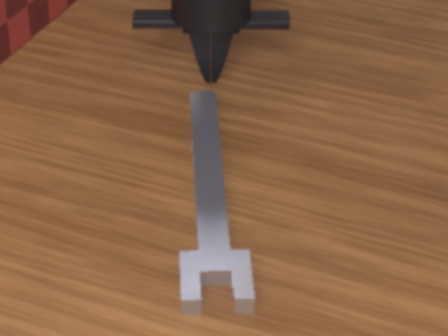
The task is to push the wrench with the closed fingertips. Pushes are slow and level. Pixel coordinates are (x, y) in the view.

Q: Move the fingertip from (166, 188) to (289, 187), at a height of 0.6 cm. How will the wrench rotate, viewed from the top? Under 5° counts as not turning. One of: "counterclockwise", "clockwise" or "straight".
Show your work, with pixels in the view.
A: In the view, it goes mostly right.
The center of mass is at (210, 198).
The push's line passes above the center of mass.
Pushing right, above the center of mass, turns it clockwise.
Answer: clockwise
